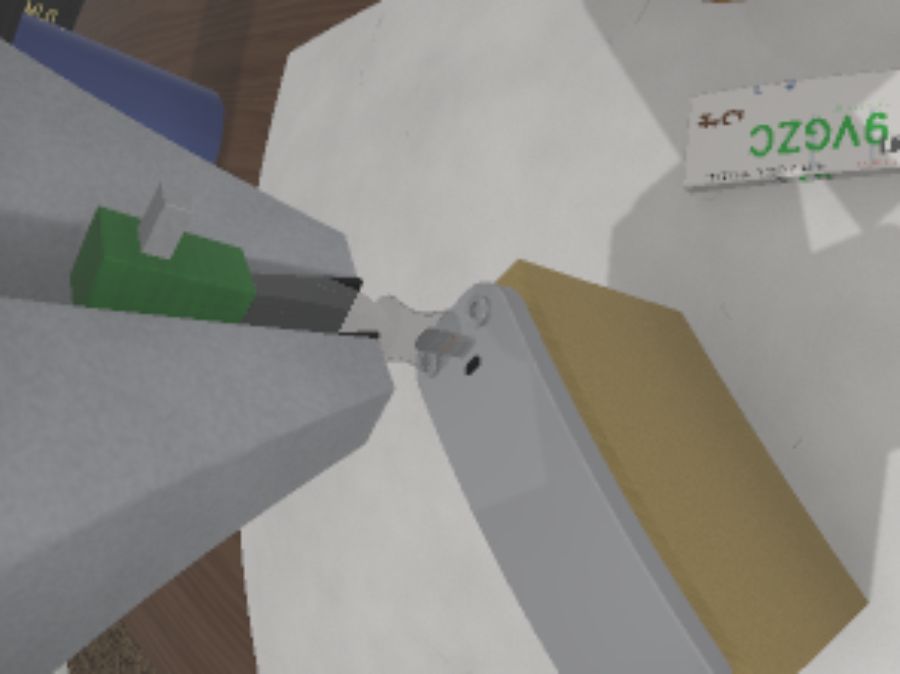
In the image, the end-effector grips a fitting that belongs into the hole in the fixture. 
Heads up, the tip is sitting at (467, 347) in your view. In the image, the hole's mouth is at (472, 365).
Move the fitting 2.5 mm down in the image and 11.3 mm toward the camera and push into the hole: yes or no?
No. That move goes the wrong way. Swing the fitting's back end 4 deg away from the camera, pivoting on its tip. Twist it 8 deg clockwise, as seen from its back end. Move the fitting 2.5 mm down in the image and 11.3 mm away from the camera. Then guide it straight in.
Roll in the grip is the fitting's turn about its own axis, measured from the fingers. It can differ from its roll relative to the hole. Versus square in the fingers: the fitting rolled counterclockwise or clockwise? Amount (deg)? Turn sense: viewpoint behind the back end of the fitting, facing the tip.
Hard to tell from this view: somewhere between 28 deg clockwise and 20 deg counterclockwise. A closer look or another angle would help.
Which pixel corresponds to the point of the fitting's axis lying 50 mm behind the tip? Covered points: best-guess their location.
(150, 281)
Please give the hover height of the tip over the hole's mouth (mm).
12.6 mm
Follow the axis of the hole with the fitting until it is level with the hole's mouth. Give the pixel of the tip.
(523, 356)
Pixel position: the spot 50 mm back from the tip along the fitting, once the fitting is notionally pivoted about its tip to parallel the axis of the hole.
(136, 290)
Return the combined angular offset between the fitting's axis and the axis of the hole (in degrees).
5 deg
